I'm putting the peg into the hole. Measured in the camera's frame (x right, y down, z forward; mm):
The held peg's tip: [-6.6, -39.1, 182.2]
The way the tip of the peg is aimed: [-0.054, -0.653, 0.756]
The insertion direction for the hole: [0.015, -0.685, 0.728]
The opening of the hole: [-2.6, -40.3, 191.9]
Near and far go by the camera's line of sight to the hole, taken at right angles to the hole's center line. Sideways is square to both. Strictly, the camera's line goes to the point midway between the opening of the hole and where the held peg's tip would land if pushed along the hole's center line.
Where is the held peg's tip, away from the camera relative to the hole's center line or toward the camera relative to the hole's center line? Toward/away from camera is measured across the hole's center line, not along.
Toward
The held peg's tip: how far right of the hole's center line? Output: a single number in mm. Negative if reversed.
-4.2
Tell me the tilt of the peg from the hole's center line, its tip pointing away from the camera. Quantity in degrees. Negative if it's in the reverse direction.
3
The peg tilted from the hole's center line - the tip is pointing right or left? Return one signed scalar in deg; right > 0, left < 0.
-4
